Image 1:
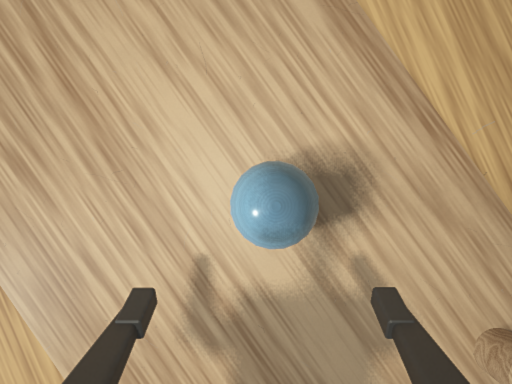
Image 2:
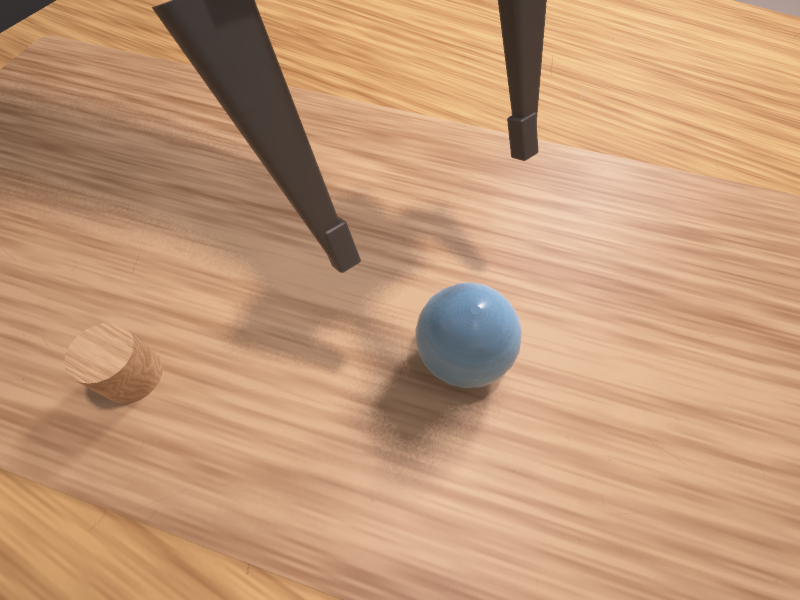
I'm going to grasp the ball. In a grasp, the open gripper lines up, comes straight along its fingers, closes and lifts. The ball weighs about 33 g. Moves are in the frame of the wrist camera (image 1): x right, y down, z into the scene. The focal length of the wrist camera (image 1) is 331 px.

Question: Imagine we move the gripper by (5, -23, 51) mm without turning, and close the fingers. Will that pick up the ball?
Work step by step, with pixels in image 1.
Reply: Open fingertips: (195, 222) and (347, 221)
Their height above the table: 26 mm
Way in: clear.
The fingers overlap it by 17 mm from their tips.
Width at the pads: 43 mm
Once gripped, the pads press on it about 20° from head-on.
Weight: about 33 g
Center of mass: (274, 204)
The pads can hold that.
Answer: Yes.
